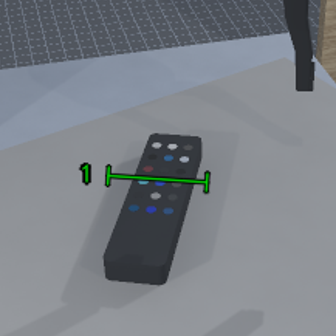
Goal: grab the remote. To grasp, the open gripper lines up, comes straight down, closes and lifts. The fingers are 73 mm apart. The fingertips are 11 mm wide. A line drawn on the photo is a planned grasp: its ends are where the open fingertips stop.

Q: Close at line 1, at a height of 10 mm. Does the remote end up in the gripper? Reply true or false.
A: true
